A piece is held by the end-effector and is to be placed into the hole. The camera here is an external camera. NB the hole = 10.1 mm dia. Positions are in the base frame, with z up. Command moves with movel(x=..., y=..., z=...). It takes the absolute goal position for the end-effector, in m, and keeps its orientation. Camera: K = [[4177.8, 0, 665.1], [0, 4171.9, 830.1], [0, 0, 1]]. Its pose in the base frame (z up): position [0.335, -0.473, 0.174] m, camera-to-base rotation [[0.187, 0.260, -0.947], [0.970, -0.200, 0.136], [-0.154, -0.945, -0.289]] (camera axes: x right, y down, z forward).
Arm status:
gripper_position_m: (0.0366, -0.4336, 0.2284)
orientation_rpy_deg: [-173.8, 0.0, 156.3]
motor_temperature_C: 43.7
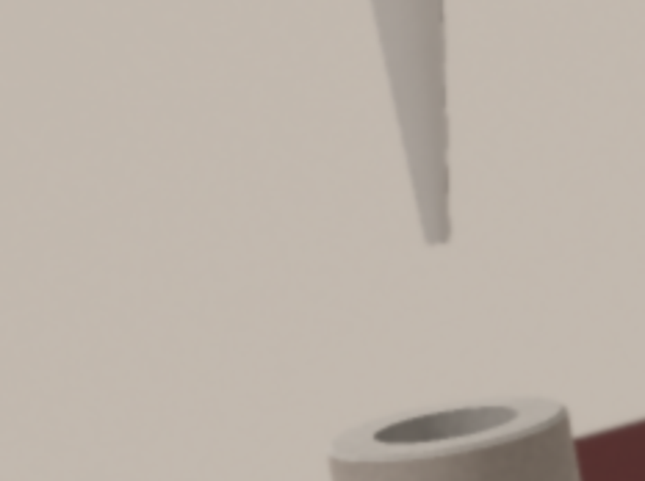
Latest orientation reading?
[-173.8, 0.0, 156.3]

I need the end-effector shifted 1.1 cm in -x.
movel(x=0.0256, y=-0.4336, z=0.2284)

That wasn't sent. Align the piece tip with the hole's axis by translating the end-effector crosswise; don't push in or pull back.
movel(x=0.0416, y=-0.4357, z=0.2284)
